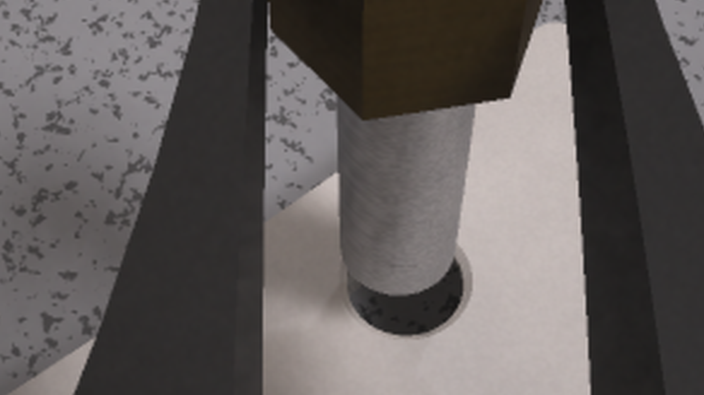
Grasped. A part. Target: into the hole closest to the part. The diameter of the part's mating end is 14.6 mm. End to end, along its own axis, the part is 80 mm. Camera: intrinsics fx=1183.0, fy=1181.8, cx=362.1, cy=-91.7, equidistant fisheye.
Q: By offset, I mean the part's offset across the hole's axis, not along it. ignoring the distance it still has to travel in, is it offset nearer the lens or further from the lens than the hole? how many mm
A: nearer the lens, 1.8 mm
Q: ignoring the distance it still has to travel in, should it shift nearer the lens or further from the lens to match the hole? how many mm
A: further from the lens, 1.8 mm
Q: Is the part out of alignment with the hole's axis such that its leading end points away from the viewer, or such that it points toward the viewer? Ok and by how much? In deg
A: 0°
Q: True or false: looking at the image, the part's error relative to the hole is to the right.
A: False
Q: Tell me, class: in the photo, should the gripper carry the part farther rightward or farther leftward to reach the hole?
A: It should carry it farther rightward.
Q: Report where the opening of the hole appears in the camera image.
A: (405,279)
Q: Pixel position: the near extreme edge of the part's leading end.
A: (394,295)
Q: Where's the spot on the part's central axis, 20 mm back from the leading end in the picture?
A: (402,160)
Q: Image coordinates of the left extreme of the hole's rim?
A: (346,275)
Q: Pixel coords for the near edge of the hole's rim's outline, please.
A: (402,332)
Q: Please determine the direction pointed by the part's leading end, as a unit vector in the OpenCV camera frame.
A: [0.00, 0.70, 0.72]
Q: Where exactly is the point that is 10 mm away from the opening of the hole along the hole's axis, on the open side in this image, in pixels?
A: (408,245)
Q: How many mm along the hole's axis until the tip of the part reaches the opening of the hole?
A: 13.7 mm
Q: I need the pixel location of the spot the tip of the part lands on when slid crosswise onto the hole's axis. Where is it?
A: (409,232)
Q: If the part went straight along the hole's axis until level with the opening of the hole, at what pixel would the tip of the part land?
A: (395,290)
